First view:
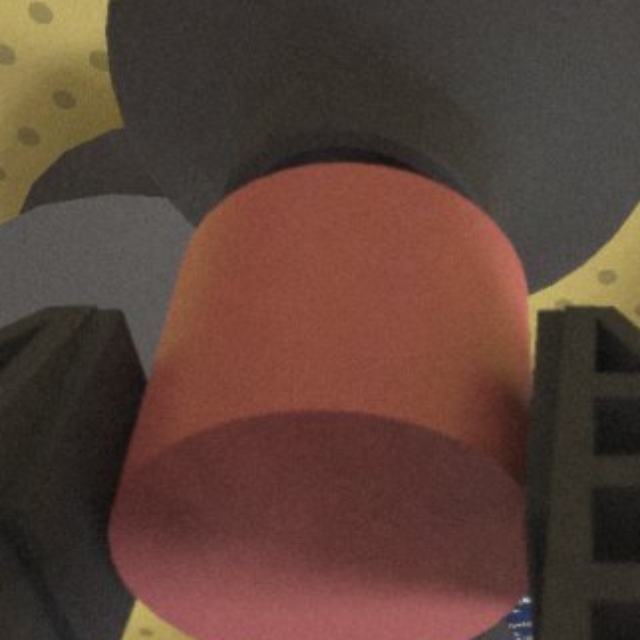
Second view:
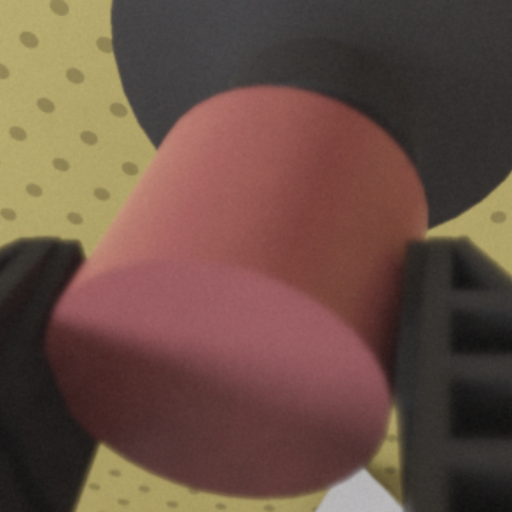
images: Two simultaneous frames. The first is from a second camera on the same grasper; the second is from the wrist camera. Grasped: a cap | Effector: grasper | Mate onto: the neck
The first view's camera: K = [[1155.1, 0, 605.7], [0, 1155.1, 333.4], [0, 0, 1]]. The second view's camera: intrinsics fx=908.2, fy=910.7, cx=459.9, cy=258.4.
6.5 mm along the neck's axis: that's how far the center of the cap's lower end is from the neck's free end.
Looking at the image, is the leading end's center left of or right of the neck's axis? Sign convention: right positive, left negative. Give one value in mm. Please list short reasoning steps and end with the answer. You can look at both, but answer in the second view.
Leading end at (292, 207), neck at (313, 177)
Gap along the axis ≈ 6.5 mm
Pushed straight on, it lands at (301, 168)
Its miss has a component of 13.1 px left
Scale that way ≈ 9.94 px/mm
Offset = 13.1 / 9.94 = 1.3 mm
Answer: -1.3

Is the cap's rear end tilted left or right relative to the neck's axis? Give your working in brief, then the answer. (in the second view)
Leading end at (292, 207)
20 mm back along its center line: (234, 355)
If it were straight, that would be at (257, 360)
The difference has a component of 23.9 px left
At about 12.82 px/mm, that's 23.9 / 12.82 = 1.9 mm
Its rear end leans asin(1.9 / 20) = 5° that way, so its leading end points right
Answer: Left

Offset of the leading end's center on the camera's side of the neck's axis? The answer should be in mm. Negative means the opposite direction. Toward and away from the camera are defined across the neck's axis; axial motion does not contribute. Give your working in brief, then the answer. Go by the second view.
The second view: leading end at (292, 207), neck at (313, 177)
The first view: leading end at (358, 301), neck at (356, 241)
Let g be the gap along the axis, d the offset away from the second view's camera, and s the offset to the right in the second view
s ≈ -1.3 mm
In the second view it looks 3.3 mm out along the axis: 0.59 g + 0.8 d + 0.01 s = 3.3
In the first view it looks 4.5 mm out along the axis: 0.62 g - 0.78 d + 0.05 s = 4.5
Solving: g = 6.5 mm, d = -0.7 mm
Answer: 0.7
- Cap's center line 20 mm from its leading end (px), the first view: (337, 504)
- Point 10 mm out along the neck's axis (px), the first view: (334, 321)
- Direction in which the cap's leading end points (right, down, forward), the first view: [-0.09, -0.68, 0.73]
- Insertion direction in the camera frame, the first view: [0.00, -0.66, 0.75]
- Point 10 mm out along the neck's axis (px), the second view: (300, 239)
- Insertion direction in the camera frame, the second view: [0.00, -0.65, 0.76]
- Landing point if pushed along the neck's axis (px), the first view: (371, 251)
